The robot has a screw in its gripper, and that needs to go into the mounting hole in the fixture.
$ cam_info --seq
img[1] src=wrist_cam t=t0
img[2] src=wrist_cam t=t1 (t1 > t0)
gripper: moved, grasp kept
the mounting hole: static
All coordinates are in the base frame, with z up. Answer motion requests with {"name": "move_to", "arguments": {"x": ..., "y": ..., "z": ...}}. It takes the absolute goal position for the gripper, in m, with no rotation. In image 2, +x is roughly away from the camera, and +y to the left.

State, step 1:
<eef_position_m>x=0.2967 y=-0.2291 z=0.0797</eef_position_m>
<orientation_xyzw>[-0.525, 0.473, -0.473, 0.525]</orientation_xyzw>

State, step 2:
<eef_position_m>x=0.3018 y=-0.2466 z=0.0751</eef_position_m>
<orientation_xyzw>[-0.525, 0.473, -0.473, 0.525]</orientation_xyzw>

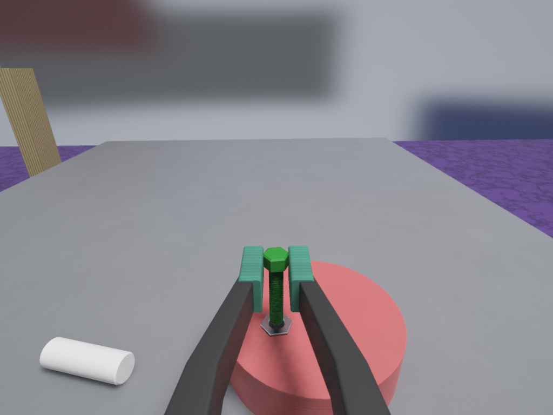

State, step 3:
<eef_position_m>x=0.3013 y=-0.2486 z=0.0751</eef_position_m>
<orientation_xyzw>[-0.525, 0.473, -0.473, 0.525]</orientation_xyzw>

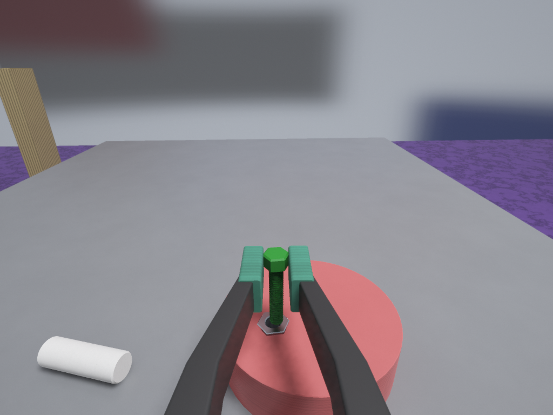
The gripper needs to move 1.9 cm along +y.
{"name": "move_to", "arguments": {"x": 0.3013, "y": -0.2296, "z": 0.0751}}
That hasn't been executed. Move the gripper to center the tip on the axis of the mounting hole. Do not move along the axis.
{"name": "move_to", "arguments": {"x": 0.3038, "y": -0.2465, "z": 0.0751}}
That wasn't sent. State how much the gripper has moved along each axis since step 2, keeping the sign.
x=-0.0005 y=-0.0020 z=0.0000
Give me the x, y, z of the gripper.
x=0.3013 y=-0.2486 z=0.0751
